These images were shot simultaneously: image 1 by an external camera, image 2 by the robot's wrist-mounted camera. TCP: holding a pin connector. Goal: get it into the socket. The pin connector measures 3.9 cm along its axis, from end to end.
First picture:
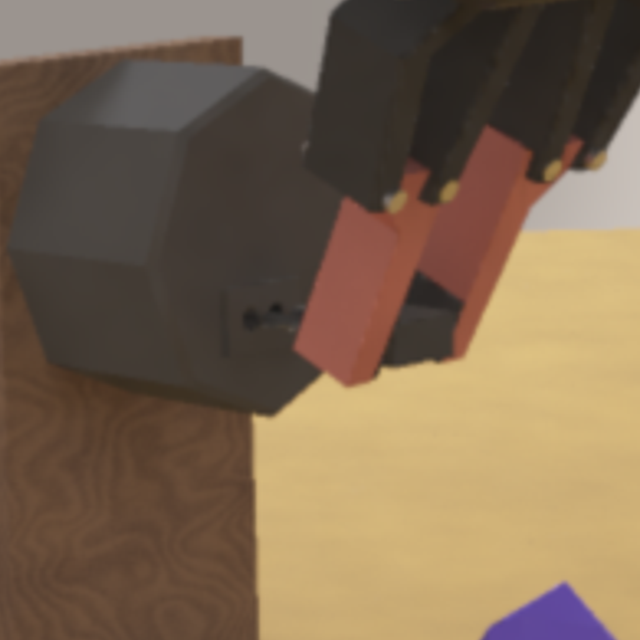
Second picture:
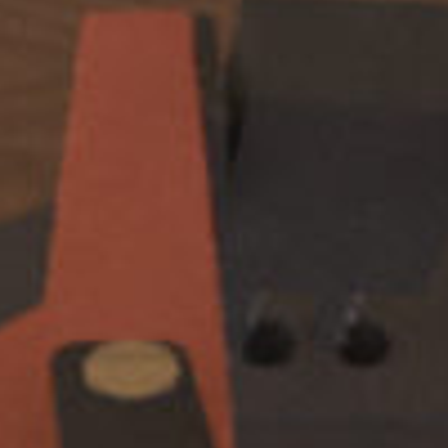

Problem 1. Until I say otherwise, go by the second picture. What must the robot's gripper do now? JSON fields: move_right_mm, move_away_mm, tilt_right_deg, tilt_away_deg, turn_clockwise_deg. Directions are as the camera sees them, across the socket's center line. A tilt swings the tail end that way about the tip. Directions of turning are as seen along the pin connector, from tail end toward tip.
{"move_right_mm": 3.1, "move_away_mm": 0.5, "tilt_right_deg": -5, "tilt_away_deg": -1, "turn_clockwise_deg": 1}
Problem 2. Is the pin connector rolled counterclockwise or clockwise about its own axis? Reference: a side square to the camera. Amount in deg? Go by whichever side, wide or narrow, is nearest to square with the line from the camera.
counterclockwise, 19.8°
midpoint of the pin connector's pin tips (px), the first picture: (281, 316)
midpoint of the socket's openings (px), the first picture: (264, 317)
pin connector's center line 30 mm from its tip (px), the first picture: (390, 334)
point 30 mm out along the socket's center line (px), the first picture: (382, 333)
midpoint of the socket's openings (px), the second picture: (315, 341)
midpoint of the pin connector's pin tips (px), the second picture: (279, 330)
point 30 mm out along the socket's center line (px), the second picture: (352, 140)
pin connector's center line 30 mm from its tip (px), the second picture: (348, 126)
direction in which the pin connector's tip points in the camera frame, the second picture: [-0.09, 0.58, 0.81]
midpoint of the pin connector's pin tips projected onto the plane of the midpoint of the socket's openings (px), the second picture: (277, 340)
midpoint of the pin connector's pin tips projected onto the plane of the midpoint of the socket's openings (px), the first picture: (275, 315)
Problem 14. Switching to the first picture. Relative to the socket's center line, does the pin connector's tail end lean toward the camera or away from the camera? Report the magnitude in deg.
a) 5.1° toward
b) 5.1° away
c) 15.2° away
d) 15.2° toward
a
